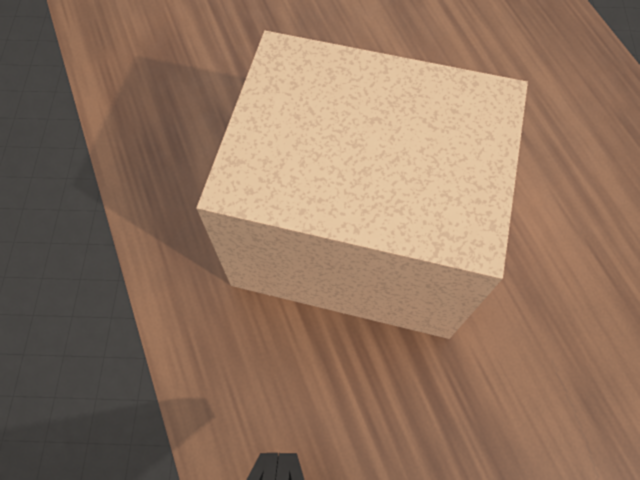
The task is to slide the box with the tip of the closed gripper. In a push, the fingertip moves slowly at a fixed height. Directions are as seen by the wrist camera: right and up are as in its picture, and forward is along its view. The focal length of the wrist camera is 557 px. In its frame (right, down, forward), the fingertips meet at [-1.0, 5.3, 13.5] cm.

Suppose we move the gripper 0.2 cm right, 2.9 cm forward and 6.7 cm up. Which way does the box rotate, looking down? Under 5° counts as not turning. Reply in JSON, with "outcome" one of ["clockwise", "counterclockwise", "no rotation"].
{"outcome": "clockwise"}
